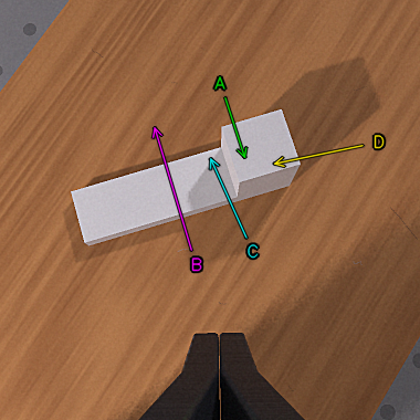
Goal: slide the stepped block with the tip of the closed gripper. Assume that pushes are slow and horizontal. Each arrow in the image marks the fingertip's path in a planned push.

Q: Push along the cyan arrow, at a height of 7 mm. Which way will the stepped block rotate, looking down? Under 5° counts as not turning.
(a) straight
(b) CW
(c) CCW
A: c
